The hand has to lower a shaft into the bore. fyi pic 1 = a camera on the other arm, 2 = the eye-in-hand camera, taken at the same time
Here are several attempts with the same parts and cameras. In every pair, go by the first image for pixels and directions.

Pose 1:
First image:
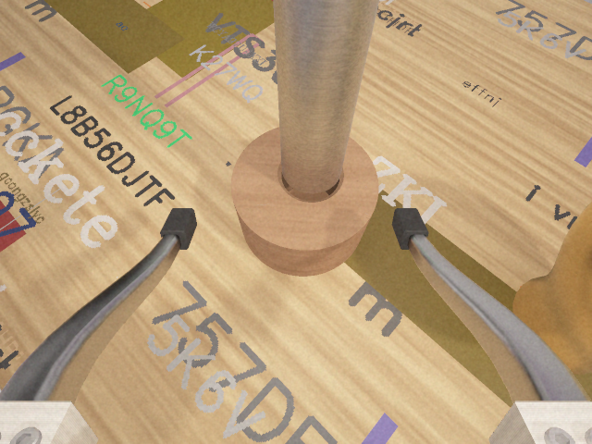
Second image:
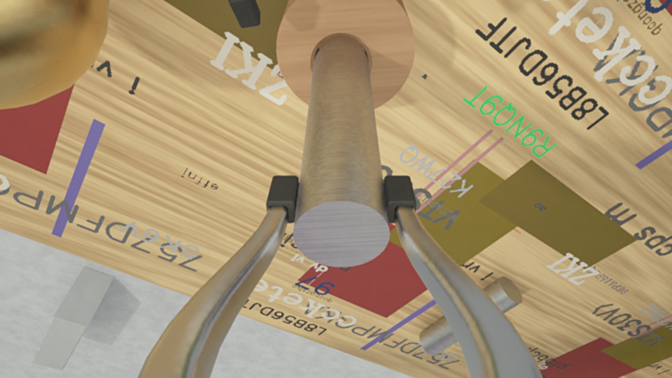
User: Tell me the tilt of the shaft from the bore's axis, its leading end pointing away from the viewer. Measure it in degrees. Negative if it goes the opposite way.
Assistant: 0
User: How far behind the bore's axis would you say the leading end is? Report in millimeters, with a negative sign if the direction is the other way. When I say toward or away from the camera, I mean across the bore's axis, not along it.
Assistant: 0.0
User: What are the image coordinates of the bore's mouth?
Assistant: (310,173)

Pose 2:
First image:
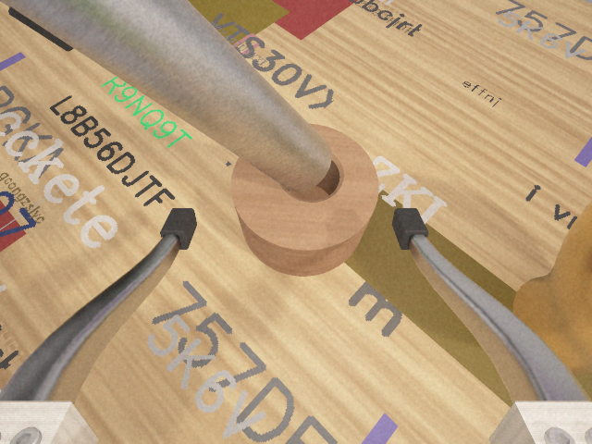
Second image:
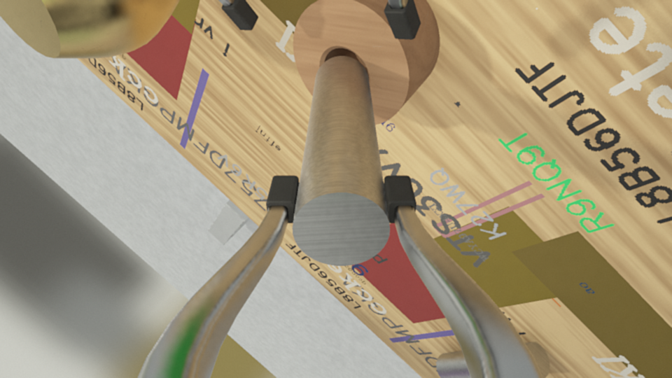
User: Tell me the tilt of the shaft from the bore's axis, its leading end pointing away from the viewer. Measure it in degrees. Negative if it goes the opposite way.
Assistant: 9
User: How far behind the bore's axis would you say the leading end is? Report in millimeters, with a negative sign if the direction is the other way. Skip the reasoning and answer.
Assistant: 0.0
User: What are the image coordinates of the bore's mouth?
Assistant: (310,173)
